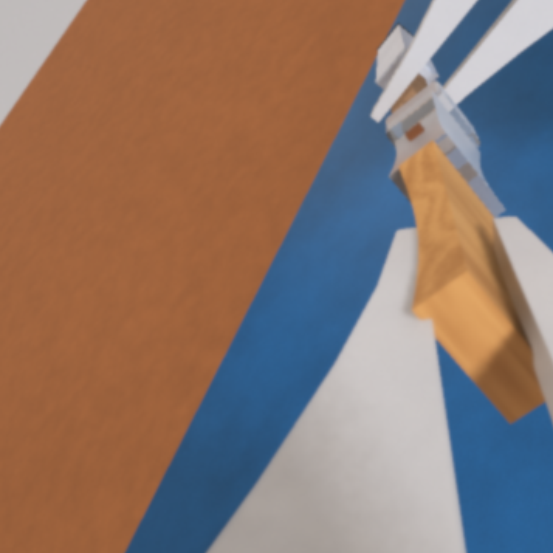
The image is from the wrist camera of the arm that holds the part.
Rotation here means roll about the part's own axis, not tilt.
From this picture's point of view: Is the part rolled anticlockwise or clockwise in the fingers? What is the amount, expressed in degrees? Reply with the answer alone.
Anticlockwise, 31°

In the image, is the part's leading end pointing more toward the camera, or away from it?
Away

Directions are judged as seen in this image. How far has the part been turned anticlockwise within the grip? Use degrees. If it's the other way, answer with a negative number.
31

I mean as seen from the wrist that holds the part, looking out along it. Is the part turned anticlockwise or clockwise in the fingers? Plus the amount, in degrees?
Anticlockwise, 31°

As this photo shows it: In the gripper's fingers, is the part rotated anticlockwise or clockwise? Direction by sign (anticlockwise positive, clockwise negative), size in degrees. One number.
31
